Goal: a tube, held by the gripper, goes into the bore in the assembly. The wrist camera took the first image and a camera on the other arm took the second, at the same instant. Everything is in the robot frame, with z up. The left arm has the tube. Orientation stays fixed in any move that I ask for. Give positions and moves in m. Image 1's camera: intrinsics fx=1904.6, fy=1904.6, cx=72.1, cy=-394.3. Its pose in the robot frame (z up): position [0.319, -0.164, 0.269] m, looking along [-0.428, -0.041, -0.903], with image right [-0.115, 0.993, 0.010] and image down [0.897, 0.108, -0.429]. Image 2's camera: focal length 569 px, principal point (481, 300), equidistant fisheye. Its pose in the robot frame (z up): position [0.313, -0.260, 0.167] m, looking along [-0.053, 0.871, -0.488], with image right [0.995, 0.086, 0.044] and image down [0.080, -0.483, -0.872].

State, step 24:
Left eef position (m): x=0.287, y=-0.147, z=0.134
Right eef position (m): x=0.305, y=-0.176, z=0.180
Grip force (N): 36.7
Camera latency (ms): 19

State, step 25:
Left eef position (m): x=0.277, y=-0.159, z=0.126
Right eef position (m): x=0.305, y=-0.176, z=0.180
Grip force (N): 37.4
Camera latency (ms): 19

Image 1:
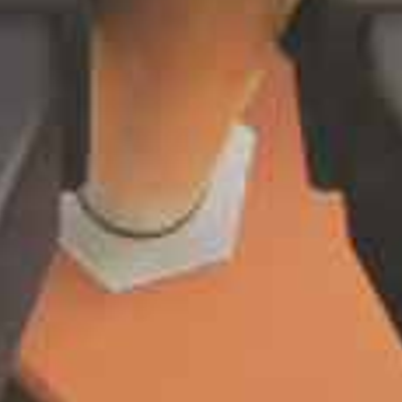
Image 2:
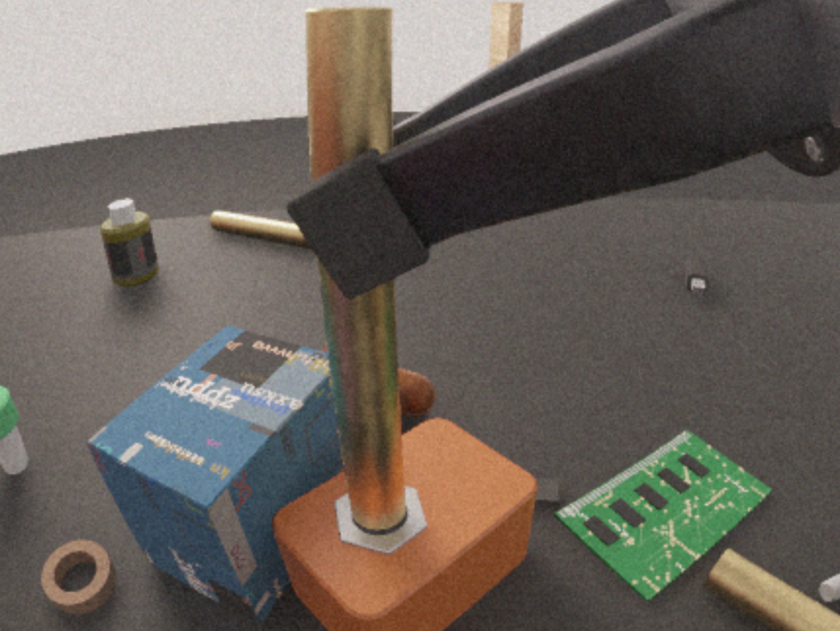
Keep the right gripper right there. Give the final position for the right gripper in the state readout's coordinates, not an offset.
x=0.305, y=-0.176, z=0.180
